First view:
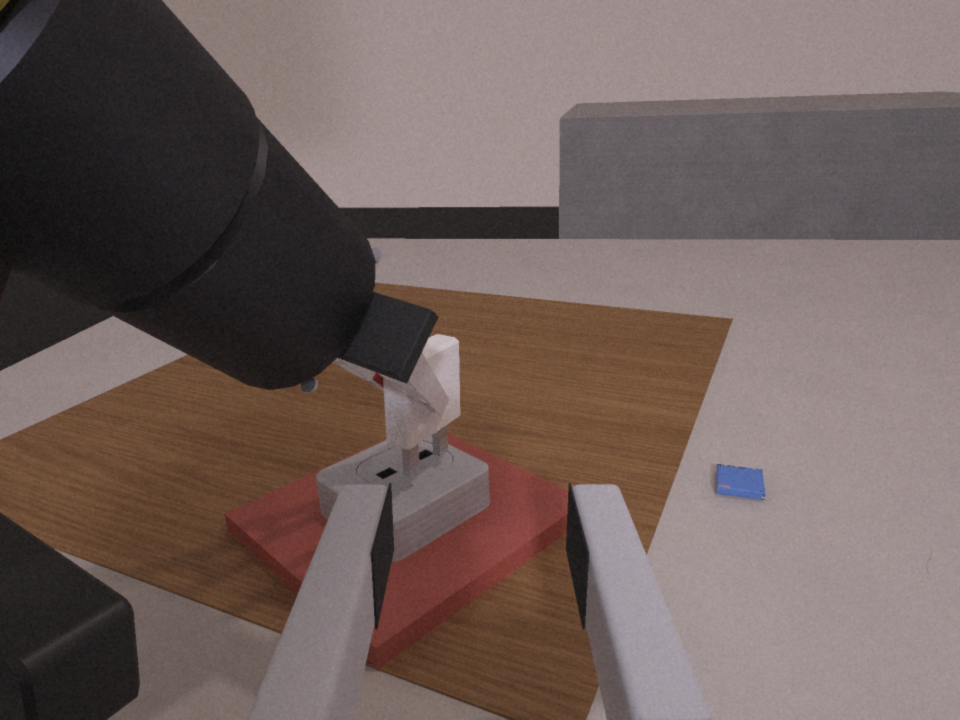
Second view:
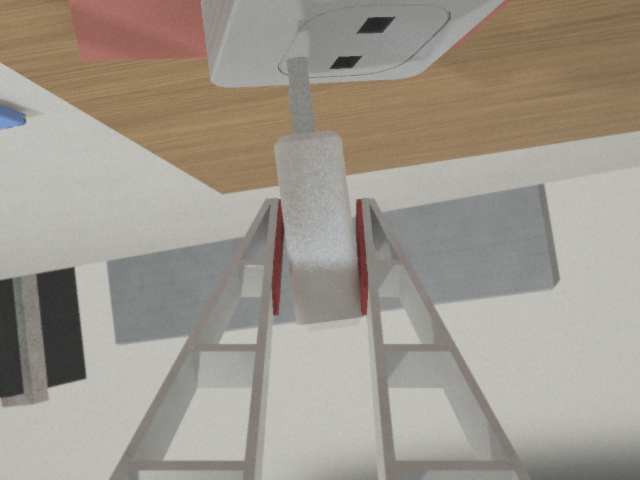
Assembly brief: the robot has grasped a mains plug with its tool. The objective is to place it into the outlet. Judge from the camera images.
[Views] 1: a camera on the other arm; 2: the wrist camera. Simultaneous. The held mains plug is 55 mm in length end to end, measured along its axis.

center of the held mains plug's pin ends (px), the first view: (426, 463)
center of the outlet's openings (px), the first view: (405, 463)
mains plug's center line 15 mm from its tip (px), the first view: (425, 433)
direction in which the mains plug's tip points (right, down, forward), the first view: [0.01, 0.94, 0.35]
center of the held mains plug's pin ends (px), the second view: (296, 76)
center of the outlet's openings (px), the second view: (359, 45)
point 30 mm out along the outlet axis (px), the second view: (378, 173)
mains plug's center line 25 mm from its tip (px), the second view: (310, 187)
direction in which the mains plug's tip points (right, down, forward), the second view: [-0.13, -0.99, 0.04]
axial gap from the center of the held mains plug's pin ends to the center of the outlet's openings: 6.6 mm
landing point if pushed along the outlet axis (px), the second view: (292, 47)
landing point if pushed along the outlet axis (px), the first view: (427, 476)

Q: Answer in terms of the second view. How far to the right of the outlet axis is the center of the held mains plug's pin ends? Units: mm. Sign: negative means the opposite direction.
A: -15.1

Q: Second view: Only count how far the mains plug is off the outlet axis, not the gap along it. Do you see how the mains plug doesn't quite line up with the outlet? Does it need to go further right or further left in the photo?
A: It needs to go further right.

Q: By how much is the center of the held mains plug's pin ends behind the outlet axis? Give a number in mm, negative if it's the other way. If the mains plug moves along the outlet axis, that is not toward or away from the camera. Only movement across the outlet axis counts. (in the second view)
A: -5.1

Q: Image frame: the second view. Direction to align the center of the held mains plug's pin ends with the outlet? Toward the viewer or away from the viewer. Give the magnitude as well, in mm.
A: 5.1 mm away

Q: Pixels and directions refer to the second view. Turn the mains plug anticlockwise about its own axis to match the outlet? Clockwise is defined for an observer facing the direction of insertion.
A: no

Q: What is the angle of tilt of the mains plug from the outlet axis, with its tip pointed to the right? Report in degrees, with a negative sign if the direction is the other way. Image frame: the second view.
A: 1

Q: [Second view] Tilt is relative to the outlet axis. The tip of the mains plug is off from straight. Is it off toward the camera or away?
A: toward
